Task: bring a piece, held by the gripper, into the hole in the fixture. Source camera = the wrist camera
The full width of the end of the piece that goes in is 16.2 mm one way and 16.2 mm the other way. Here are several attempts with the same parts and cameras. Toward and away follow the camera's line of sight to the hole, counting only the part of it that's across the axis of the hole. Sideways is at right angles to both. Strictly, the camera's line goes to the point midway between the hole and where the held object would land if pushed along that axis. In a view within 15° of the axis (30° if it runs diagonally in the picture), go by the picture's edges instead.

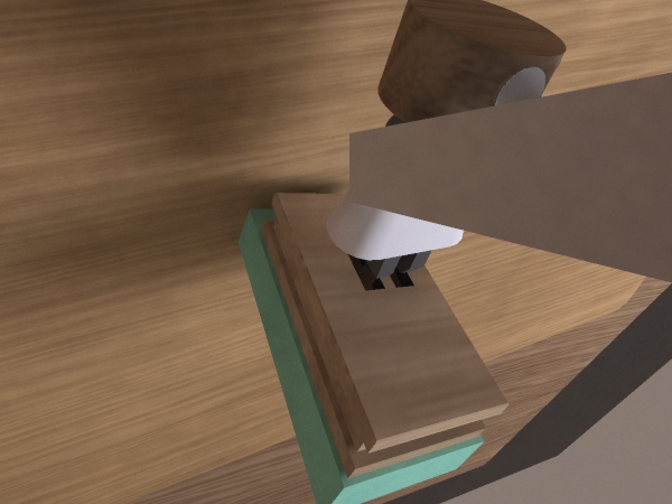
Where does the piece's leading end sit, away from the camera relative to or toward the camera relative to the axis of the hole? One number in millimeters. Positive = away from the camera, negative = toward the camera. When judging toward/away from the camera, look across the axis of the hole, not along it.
-4
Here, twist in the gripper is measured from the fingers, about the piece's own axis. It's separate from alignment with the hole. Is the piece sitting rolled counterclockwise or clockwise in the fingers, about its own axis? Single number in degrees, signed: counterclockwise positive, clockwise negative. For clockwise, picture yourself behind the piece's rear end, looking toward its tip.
0

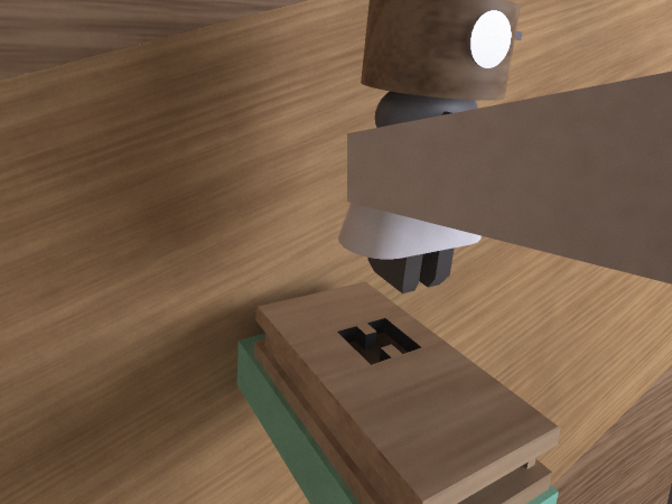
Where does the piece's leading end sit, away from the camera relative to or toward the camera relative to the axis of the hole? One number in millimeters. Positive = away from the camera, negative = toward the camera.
-2
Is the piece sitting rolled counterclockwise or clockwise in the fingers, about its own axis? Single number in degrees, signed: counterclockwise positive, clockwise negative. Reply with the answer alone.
0
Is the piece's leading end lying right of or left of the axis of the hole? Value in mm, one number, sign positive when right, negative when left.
6
